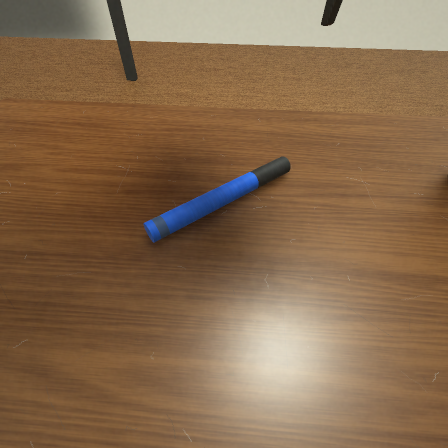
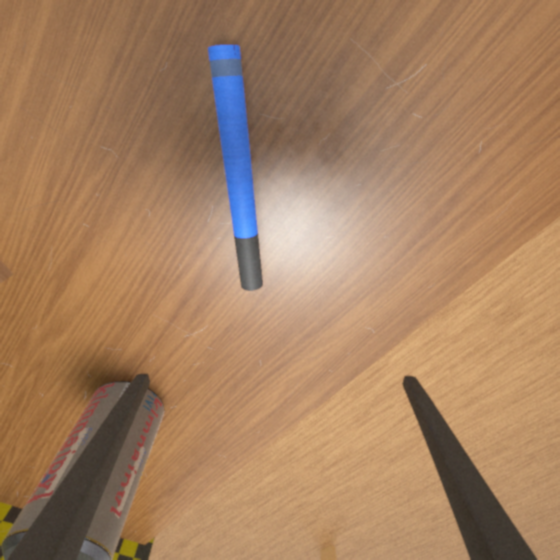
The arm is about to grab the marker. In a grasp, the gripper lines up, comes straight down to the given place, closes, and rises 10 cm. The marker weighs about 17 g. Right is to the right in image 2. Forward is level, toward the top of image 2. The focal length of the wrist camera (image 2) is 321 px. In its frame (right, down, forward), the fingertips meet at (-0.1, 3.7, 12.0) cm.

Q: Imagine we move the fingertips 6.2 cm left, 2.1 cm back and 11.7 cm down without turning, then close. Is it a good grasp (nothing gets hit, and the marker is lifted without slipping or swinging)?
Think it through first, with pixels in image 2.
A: Open fingertips: (125, 273) and (257, 274)
Their height above the table: 0.4 cm
Way in: a finger hits the marker at (256, 284).
Answer: No

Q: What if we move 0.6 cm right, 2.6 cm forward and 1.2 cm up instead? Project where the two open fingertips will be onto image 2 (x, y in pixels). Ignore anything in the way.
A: (138, 346) and (452, 349)
